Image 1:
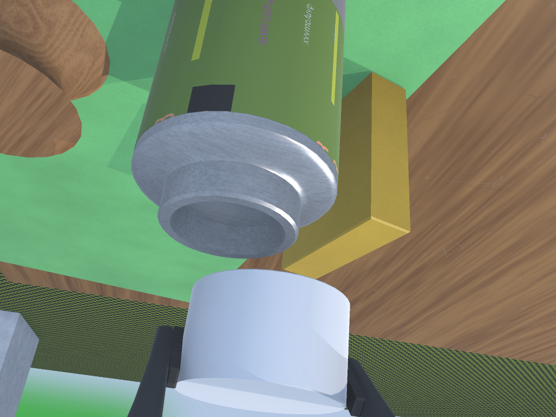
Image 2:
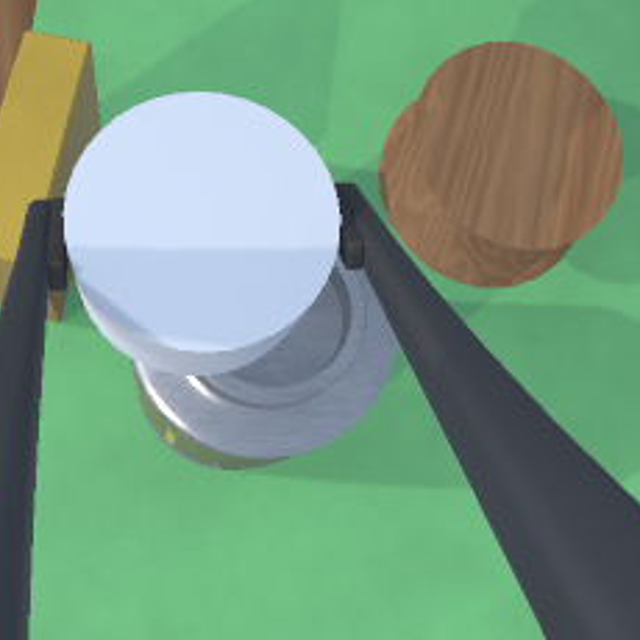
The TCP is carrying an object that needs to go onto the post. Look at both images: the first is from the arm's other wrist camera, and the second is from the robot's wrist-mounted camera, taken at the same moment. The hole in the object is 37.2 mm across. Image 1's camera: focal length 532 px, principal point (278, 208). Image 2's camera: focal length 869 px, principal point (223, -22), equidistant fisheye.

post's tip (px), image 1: (227, 230)
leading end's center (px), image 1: (270, 299)
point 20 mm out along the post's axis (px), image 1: (215, 307)
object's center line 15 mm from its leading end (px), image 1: (264, 359)
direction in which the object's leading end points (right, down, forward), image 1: [0.10, -0.87, 0.49]
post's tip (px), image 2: (273, 310)
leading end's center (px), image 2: (194, 260)
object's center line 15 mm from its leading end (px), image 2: (199, 234)
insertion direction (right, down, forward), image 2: [-0.07, 0.56, 0.82]
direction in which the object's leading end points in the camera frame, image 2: [-0.08, 0.56, 0.82]
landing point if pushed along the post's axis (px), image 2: (191, 279)
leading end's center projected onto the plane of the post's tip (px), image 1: (275, 252)
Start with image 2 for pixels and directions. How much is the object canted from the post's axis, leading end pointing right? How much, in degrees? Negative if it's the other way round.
-1
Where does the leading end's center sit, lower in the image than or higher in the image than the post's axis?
higher
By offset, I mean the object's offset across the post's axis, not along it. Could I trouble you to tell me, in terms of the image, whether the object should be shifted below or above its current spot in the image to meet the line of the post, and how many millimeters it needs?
Below, 5.6 mm
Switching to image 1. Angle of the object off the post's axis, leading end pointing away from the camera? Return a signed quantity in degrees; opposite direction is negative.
0
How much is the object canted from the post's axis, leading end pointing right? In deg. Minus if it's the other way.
1
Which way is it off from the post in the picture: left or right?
Right
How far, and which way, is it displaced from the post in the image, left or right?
13.0 mm right
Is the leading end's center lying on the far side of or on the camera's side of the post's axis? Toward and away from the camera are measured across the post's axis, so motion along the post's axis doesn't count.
far side
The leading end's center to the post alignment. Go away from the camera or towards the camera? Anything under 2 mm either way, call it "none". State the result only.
towards
